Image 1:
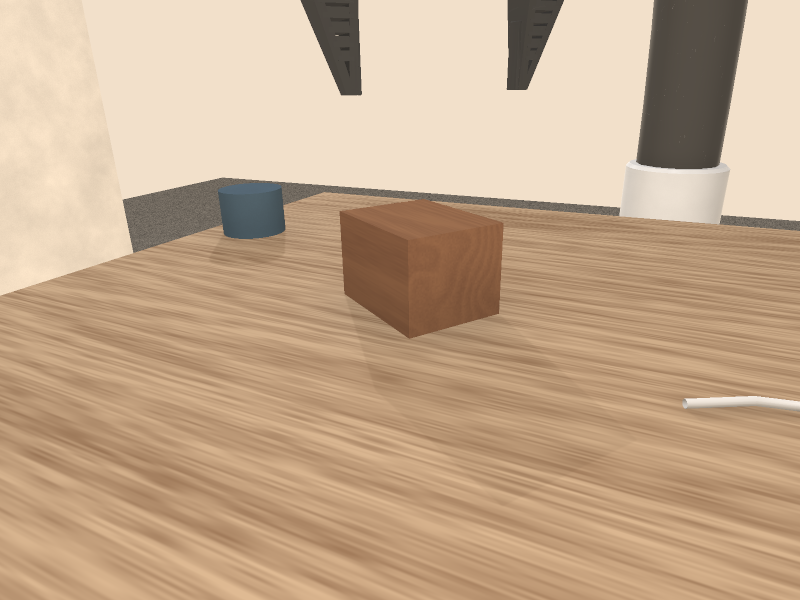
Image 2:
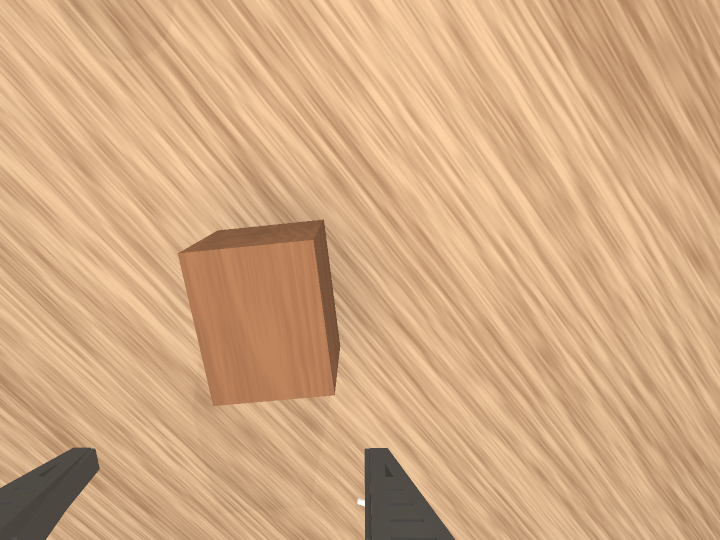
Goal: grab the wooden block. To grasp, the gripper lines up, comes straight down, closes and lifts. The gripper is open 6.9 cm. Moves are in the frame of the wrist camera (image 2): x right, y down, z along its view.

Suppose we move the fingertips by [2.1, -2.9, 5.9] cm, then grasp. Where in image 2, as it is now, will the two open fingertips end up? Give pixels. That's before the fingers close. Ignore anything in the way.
[243, 318] and [416, 318]

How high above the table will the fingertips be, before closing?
2.9 cm

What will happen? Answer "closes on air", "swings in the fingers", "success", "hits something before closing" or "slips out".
hits something before closing

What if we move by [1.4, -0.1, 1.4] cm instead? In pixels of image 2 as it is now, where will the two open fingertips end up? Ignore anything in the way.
[175, 433] and [411, 434]

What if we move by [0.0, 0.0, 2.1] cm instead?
[140, 428] and [363, 428]

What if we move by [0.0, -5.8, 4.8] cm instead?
[178, 246] and [363, 246]

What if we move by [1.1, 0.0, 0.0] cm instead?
[141, 458] and [407, 458]

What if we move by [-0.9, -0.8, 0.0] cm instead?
[62, 427] and [328, 427]

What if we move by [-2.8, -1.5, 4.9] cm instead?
[105, 360] and [289, 360]

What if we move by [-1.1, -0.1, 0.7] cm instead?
[74, 444] and [325, 444]

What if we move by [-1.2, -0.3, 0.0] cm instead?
[52, 445] and [318, 445]
